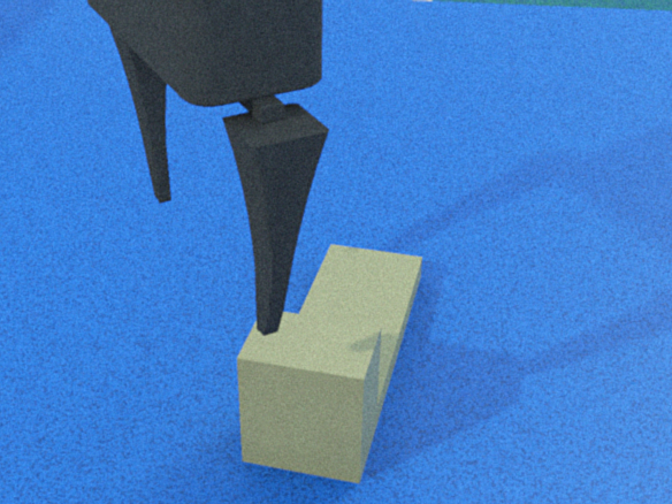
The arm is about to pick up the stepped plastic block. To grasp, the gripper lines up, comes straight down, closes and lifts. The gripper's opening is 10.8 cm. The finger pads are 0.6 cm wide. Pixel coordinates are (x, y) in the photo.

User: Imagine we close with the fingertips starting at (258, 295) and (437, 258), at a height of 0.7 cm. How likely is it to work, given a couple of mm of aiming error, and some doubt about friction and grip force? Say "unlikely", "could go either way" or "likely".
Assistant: could go either way
